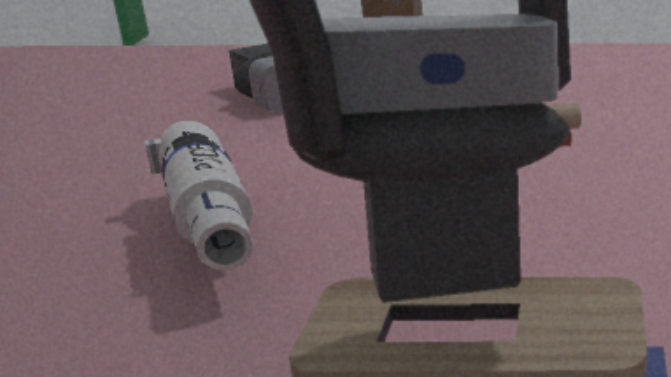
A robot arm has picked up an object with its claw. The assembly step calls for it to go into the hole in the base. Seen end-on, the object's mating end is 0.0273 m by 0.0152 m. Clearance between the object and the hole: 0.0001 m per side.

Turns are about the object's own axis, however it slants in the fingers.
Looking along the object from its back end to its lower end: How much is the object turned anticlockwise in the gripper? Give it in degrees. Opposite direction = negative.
-26

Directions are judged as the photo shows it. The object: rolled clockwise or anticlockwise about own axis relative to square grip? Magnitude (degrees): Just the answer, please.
Clockwise, 26°
